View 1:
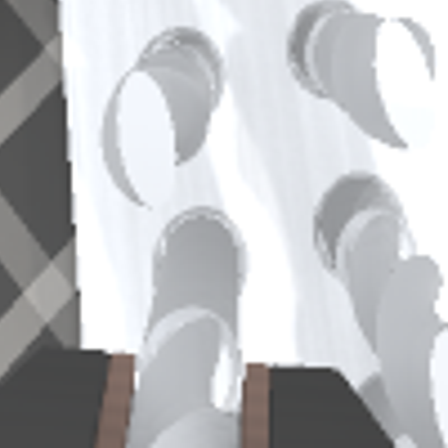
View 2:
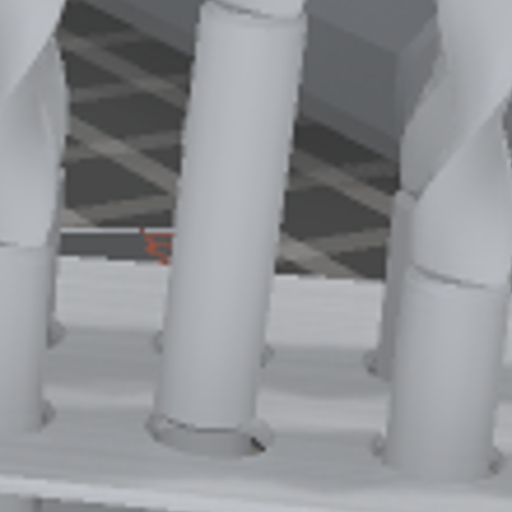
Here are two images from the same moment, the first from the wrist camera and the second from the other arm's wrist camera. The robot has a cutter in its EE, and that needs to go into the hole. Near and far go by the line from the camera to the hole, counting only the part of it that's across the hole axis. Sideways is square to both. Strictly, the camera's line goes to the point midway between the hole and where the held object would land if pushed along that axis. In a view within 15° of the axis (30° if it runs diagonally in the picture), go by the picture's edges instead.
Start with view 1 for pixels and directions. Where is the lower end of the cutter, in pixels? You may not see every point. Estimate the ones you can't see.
(200, 259)
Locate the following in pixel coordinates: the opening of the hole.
(200, 264)
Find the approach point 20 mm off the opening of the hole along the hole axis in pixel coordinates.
(196, 306)
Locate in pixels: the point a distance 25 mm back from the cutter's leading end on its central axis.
(194, 322)
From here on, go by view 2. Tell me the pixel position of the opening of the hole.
(210, 430)
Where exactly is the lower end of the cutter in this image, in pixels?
(202, 416)
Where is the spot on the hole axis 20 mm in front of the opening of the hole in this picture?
(228, 228)
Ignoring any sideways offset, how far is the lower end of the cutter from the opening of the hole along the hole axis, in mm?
1.3 mm
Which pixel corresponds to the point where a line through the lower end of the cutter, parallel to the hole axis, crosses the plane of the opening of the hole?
(201, 429)
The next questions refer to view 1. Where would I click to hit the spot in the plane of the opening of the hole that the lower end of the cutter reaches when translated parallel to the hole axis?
(200, 257)
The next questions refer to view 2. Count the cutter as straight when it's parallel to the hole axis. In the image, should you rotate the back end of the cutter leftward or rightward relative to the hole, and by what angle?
Leftward, 2°
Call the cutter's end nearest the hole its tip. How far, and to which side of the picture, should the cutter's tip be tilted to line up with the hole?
2° to the right
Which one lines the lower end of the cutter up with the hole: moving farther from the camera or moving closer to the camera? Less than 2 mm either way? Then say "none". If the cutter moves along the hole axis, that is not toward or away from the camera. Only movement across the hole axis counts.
none
